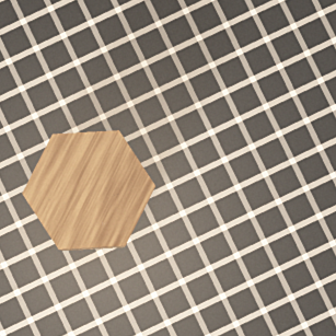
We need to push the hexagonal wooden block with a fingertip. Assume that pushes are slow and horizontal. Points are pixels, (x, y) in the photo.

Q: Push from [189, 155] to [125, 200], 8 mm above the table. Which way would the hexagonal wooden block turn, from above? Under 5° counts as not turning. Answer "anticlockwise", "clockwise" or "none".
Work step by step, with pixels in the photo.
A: In the photo, it goes mostly left.
The center of mass is at [89, 193].
The push's line passes below the center of mass.
Pushing left, below the center of mass, turns it clockwise.
Answer: clockwise
